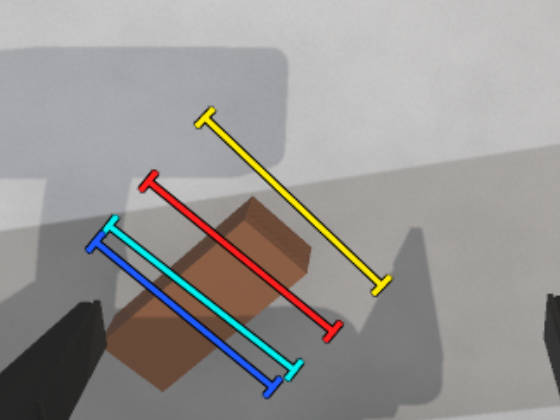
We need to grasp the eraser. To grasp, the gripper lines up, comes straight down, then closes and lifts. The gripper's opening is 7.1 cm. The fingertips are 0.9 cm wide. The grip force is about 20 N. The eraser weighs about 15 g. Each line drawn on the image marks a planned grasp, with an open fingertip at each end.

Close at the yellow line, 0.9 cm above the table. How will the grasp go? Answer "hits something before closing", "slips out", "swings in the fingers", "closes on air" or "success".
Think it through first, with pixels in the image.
Open fingertips: (204, 117) and (381, 285)
Way in: clear.
Between the pads: nothing. They close 0.6 cm to the side of it.
Answer: closes on air
